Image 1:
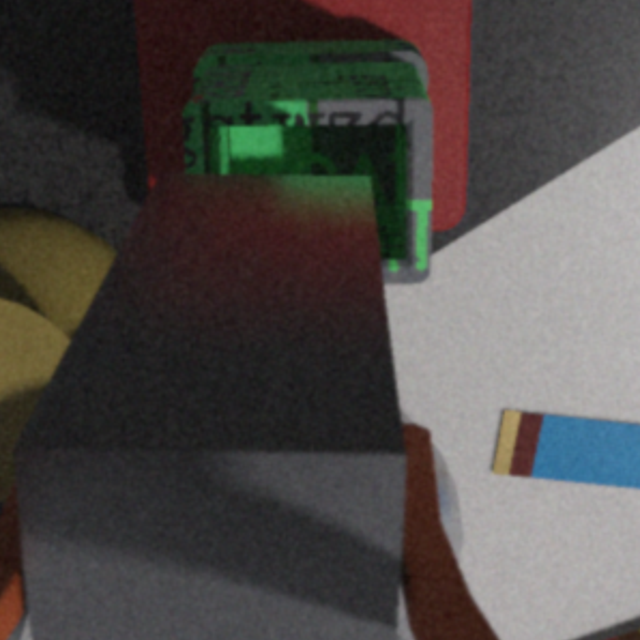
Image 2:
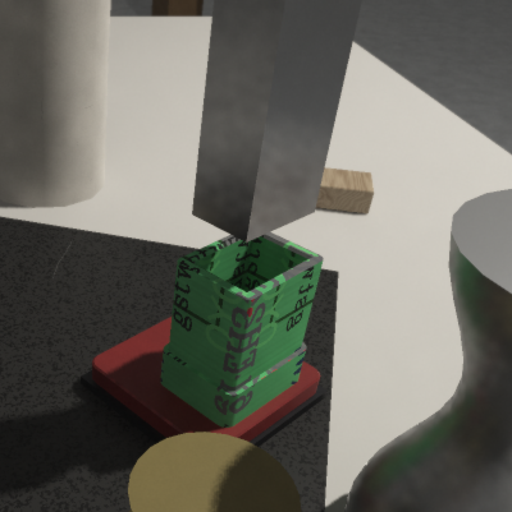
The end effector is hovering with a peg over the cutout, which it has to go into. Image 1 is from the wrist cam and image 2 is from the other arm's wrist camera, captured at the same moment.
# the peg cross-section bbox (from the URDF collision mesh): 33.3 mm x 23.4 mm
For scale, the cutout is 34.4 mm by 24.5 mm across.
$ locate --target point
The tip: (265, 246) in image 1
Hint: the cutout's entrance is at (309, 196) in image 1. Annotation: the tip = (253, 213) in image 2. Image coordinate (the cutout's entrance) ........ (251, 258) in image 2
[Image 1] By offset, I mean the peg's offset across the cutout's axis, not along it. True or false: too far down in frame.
True
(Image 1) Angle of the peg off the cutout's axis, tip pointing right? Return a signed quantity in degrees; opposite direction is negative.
0.1
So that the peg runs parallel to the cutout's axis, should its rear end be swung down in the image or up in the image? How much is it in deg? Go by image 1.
0.4 degrees down
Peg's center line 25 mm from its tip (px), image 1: (257, 295)
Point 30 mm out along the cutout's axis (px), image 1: (307, 245)
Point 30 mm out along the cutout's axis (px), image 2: (265, 179)
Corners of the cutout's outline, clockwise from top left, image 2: (192, 260), (254, 230), (309, 256), (246, 290)
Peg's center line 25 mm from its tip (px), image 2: (265, 138)
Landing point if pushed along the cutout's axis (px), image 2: (244, 268)
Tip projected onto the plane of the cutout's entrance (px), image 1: (270, 212)
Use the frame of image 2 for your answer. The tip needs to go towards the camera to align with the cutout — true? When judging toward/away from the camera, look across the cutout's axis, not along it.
No
